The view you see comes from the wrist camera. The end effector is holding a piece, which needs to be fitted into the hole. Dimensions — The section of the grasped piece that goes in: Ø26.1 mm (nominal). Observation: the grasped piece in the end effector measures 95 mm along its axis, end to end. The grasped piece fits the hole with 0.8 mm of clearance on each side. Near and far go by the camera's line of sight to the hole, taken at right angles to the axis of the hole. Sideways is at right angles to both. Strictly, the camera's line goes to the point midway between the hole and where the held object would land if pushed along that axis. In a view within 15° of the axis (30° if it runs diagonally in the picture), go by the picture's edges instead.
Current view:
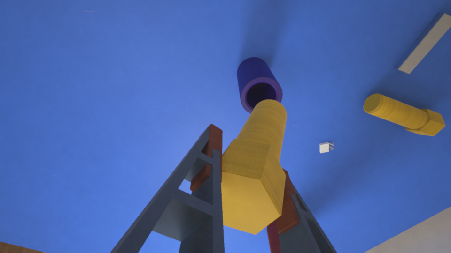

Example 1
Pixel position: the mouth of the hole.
(261, 97)
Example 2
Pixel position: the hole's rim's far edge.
(265, 109)
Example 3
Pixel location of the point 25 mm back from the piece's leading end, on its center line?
(264, 128)
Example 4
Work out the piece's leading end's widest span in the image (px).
29
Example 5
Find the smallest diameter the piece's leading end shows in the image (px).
26
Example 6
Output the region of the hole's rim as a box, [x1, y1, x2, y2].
[246, 83, 276, 110]
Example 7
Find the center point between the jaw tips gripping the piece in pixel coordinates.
(245, 155)
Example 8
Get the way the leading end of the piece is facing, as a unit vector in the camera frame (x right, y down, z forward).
[0.33, -0.41, 0.85]
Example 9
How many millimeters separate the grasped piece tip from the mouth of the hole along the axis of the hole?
33.3 mm
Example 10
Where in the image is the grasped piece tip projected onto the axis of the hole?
(267, 115)
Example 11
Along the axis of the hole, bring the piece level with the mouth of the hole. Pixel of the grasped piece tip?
(263, 96)
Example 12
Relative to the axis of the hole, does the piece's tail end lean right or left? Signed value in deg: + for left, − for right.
15
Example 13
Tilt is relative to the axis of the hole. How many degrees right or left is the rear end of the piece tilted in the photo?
15° left.
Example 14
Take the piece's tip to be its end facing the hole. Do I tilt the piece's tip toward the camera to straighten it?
Yes.
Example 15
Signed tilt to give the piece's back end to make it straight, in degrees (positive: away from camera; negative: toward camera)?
+14°
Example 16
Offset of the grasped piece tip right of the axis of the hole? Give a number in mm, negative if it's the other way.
1.6
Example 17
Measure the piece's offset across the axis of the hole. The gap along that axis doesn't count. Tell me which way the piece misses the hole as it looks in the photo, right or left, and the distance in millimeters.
Right, 1.6 millimeters
